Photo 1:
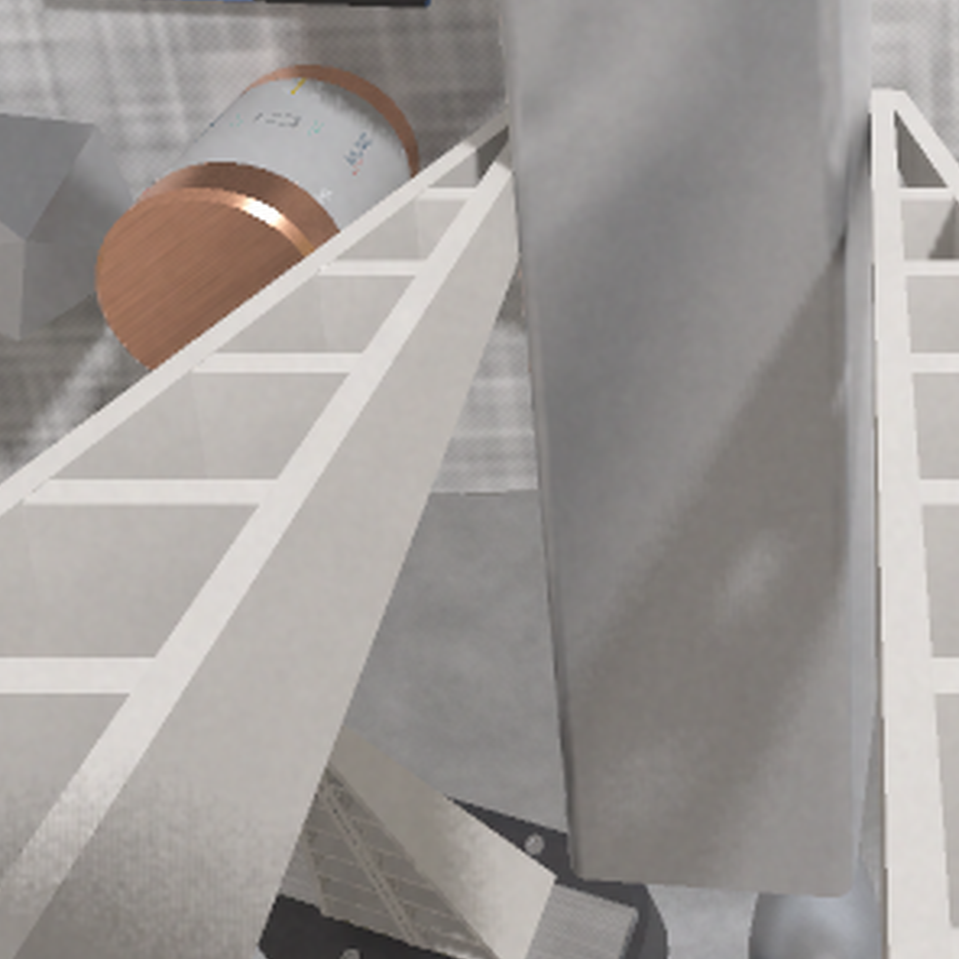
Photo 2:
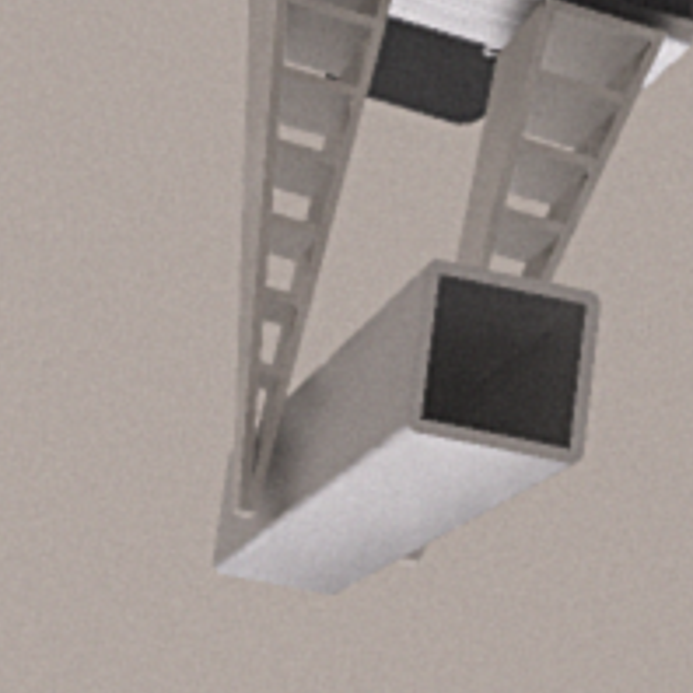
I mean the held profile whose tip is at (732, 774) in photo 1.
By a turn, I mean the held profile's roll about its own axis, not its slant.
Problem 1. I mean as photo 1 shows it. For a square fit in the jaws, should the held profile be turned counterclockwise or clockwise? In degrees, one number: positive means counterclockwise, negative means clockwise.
+5
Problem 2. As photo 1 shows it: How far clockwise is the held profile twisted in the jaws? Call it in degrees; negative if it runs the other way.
+5
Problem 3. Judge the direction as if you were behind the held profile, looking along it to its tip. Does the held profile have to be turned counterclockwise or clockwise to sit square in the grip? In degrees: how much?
counterclockwise, 5°
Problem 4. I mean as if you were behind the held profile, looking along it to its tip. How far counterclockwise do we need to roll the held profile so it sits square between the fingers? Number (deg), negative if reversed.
+5
